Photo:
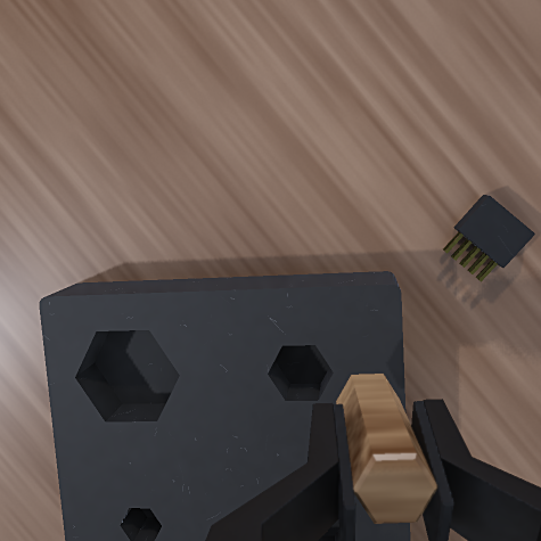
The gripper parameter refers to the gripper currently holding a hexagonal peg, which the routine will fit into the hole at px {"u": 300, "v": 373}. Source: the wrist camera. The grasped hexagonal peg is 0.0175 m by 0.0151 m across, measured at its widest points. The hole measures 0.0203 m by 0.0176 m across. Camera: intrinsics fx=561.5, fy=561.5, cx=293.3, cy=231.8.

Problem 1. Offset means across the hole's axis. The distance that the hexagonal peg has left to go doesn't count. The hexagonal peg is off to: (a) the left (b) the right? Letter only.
b

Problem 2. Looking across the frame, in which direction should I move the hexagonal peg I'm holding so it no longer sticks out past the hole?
To the left.

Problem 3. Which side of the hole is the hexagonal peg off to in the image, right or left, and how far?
Right, 20.0 mm

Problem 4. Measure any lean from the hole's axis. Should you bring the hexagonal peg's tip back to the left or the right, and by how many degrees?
The right, 6°

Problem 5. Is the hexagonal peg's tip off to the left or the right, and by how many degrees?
The left, 6°
